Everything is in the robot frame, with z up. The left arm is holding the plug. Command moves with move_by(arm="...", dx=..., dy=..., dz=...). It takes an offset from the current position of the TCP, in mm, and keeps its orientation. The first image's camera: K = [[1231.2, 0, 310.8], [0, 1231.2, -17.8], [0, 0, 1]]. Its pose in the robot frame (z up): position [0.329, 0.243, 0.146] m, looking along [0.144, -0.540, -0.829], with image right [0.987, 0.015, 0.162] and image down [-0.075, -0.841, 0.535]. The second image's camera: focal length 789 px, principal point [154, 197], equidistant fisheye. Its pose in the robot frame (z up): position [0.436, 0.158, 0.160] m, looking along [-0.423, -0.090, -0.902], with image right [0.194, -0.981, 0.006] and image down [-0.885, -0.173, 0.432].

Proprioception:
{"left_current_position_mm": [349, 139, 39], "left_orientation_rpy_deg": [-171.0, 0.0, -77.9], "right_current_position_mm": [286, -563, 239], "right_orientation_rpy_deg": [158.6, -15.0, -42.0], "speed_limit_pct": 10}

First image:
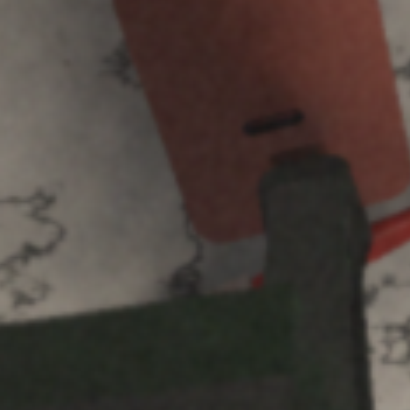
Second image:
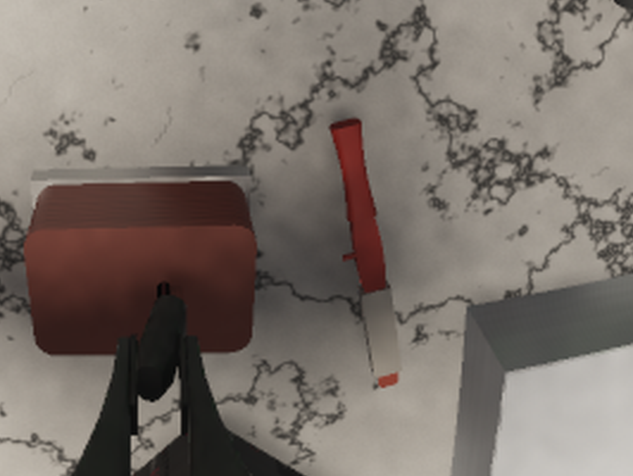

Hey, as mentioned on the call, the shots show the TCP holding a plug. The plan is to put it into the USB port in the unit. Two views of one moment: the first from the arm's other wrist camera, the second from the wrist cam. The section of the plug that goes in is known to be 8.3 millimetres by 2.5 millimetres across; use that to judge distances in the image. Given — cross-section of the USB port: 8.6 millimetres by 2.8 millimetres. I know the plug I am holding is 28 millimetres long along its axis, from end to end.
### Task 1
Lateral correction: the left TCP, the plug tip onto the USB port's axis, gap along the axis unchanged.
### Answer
move_by(arm="left", dx=-3, dy=2, dz=0)
